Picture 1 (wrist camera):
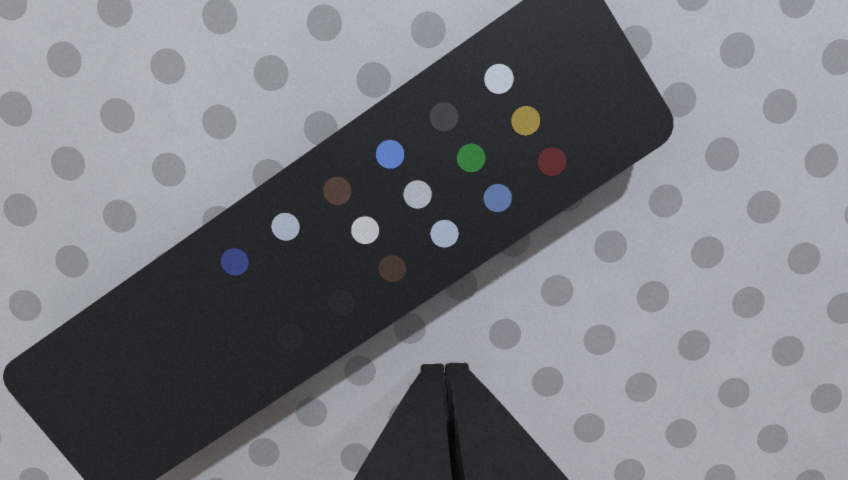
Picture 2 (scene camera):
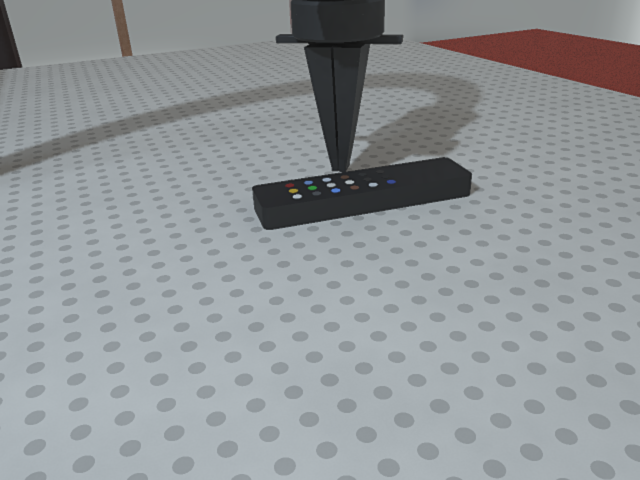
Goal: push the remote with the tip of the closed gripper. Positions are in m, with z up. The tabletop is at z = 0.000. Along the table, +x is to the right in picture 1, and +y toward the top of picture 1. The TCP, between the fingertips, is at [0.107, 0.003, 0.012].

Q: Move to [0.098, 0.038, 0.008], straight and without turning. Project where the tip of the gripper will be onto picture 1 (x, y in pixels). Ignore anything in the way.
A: [415, 269]

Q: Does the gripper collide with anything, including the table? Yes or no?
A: Yes

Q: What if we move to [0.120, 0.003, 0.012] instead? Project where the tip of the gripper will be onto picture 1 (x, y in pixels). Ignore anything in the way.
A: [494, 395]

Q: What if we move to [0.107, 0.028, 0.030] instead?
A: [448, 330]
